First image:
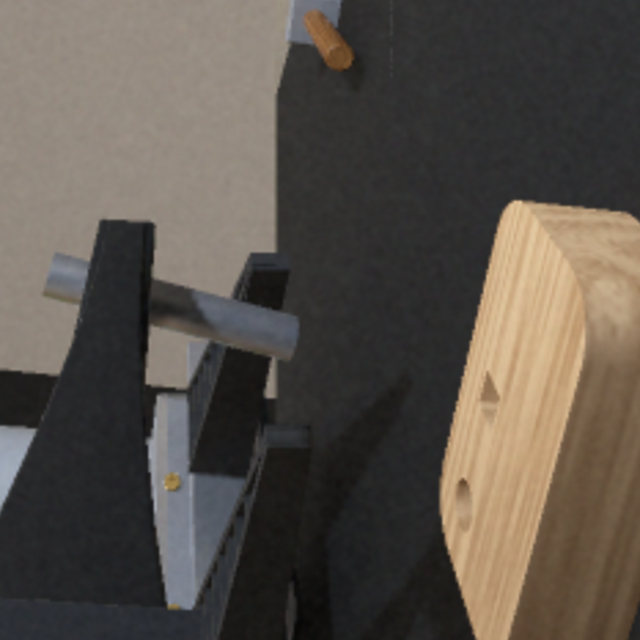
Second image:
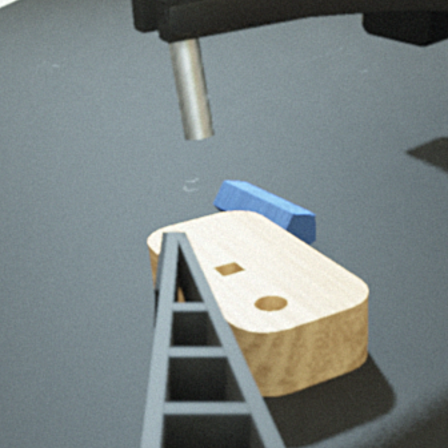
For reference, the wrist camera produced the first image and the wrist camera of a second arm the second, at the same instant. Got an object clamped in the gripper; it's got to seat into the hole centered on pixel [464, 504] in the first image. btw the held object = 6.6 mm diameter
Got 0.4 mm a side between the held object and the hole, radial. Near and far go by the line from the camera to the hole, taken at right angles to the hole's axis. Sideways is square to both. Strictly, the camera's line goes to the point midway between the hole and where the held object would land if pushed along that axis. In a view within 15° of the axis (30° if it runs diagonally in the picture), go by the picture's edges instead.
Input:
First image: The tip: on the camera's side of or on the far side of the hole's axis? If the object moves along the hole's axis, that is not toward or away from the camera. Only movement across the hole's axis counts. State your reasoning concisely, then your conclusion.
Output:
The first image: tip at [291, 338], hole at [464, 504]
The second image: tip at [199, 137], hole at [271, 303]
Let g be the gap along the axis, d the offset away from the first image's camera, and s the offset downward in the first image
s ≈ -20.7 mm
In the first image it looks 24.0 mm out along the axis: 0.95 g + 0.32 d + 0.02 s = 24.0
In the second image it looks 37.3 mm out along the axis: 0.87 g - 0.45 d - 0.19 s = 37.3
Solving: g = 30.7 mm, d = -14.8 mm
So: camera's side
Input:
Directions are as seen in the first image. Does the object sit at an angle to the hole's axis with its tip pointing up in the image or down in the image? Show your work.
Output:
Tip at [291, 338]
30 mm back along its center line: [100, 287]
If it were straight, that would be at [94, 317]
The difference has a component of 28.3 px up in the image
At about 7.02 px/mm, that's 28.3 / 7.02 = 4.0 mm
Its tail end leans asin(4.0 / 30) = 8° that way, so its tip points down in the image
So: down
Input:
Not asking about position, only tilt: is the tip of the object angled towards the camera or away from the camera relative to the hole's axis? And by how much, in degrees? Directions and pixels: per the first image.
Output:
away, 6°
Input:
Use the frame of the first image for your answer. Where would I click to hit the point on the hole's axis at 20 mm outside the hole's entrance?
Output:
[338, 491]
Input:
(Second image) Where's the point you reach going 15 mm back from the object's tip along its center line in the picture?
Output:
[188, 67]
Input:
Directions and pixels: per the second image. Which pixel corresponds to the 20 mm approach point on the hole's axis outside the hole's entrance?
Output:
[266, 216]
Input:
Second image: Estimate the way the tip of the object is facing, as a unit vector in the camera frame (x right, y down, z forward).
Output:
[0.16, 0.93, 0.32]
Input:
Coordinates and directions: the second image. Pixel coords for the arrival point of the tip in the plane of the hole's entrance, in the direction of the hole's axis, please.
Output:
[211, 262]
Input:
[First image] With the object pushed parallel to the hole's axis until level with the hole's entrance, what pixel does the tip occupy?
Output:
[492, 360]
